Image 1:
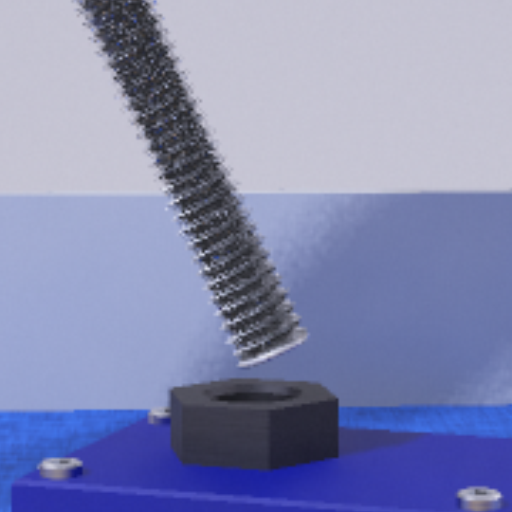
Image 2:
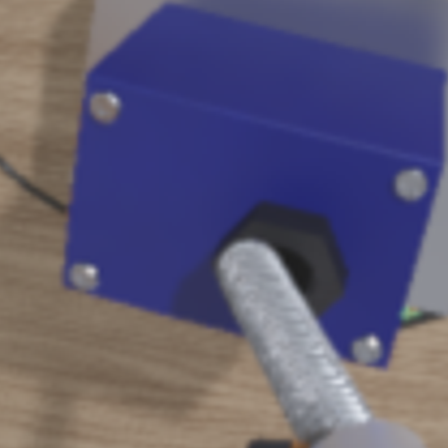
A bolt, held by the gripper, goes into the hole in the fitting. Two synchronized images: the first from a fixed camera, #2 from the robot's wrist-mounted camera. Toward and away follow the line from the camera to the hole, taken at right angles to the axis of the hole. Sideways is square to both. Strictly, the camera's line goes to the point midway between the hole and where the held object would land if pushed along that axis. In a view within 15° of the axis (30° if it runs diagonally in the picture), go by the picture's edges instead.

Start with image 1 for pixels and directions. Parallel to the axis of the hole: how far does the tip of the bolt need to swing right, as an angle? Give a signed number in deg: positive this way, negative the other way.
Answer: -24
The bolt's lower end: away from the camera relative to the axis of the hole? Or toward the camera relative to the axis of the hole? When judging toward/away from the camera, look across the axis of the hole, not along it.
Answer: Toward
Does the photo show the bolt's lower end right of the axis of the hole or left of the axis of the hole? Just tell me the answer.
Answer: Right
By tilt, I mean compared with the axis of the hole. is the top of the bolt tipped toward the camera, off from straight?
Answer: no
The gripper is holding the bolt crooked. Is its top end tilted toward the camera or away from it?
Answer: away
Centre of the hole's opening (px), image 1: (252, 393)
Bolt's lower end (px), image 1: (274, 353)
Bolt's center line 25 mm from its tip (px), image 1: (205, 199)
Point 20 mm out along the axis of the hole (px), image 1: (251, 263)
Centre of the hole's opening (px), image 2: (276, 278)
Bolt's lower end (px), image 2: (247, 267)
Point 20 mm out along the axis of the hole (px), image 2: (259, 332)
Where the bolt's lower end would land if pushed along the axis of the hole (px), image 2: (254, 249)
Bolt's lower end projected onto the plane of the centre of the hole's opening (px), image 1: (275, 401)
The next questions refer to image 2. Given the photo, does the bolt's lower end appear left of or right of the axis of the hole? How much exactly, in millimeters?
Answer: Left, 6.1 mm
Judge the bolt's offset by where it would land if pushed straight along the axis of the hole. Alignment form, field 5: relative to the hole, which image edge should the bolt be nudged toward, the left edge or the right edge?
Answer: Right edge
